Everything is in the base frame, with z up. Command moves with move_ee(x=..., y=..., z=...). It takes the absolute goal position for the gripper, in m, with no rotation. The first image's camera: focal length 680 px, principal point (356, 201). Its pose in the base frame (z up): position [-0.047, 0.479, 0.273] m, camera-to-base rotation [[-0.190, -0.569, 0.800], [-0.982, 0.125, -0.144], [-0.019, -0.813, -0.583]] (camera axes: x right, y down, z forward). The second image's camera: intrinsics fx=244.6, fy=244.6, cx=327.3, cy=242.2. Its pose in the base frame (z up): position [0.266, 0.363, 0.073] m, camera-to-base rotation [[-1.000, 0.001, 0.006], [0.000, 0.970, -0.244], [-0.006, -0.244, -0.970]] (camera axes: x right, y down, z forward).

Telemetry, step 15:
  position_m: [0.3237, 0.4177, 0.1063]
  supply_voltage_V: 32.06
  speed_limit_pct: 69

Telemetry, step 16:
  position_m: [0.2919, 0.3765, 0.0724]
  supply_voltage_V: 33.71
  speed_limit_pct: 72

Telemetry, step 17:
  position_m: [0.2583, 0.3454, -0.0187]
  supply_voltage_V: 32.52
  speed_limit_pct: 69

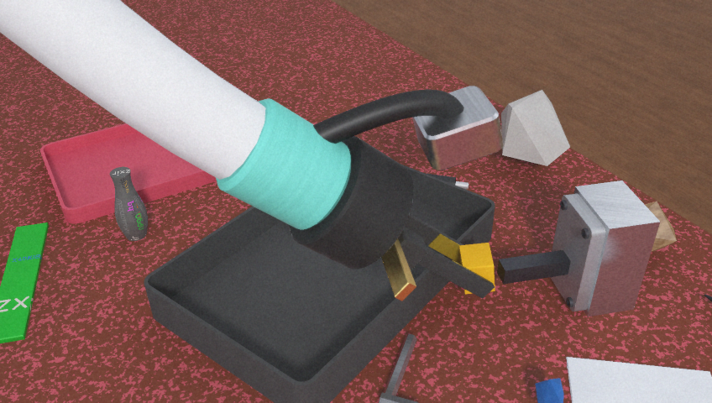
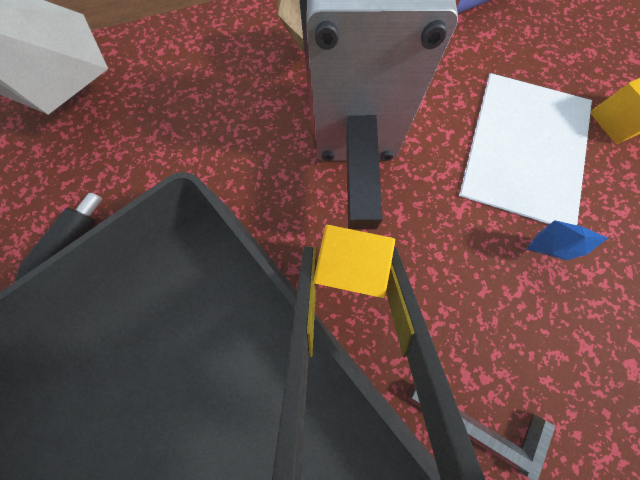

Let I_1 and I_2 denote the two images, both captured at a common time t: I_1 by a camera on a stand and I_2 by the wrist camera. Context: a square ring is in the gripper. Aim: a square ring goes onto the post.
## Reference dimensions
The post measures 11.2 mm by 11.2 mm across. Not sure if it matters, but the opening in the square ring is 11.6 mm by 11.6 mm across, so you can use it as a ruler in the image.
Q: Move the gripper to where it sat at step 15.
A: move_ee(x=0.3237, y=0.4177, z=0.1063)
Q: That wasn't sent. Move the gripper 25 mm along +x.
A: move_ee(x=0.2833, y=0.3454, z=-0.0187)
